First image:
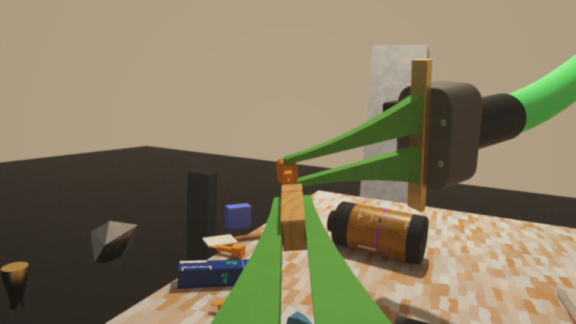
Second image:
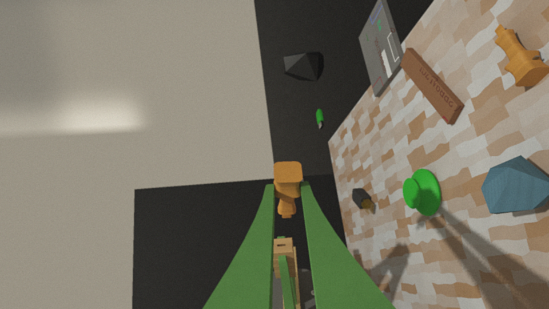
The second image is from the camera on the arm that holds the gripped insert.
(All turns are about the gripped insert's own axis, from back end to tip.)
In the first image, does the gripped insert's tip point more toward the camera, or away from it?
Toward
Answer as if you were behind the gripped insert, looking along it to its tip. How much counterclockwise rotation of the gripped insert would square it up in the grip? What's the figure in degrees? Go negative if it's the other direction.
0
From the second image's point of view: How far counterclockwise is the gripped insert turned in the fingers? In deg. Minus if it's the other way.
0
